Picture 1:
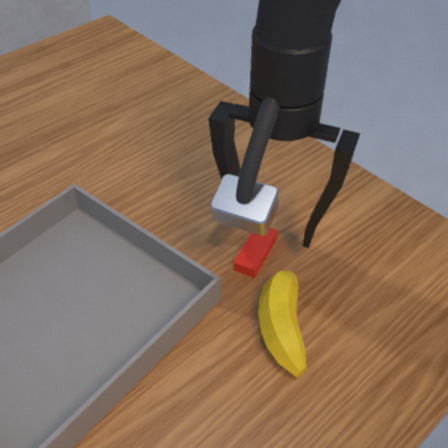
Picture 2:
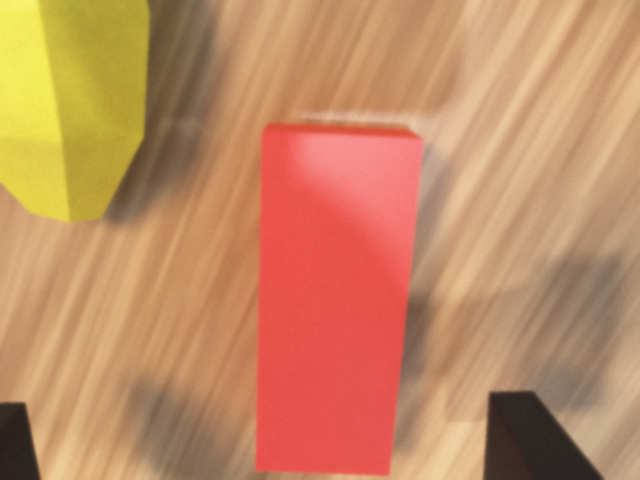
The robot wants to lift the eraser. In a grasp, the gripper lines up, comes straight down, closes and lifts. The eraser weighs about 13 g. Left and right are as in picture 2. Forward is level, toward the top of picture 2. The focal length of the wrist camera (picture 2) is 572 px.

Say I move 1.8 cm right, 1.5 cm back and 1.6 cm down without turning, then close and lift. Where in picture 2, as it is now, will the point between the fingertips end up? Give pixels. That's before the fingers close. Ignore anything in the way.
(371, 473)

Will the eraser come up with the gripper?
Yes
